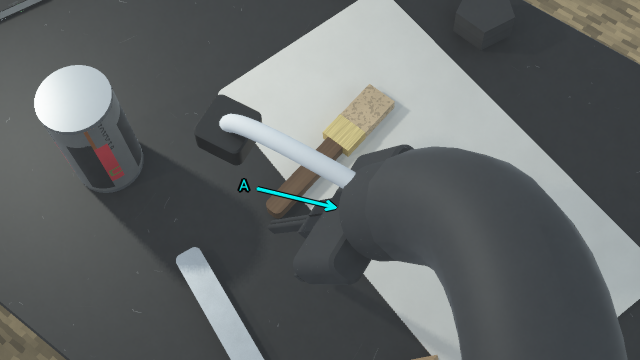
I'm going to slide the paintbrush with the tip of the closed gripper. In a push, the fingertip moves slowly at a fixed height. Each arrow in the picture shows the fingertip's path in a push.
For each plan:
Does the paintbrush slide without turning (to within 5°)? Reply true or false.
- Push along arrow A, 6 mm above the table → false
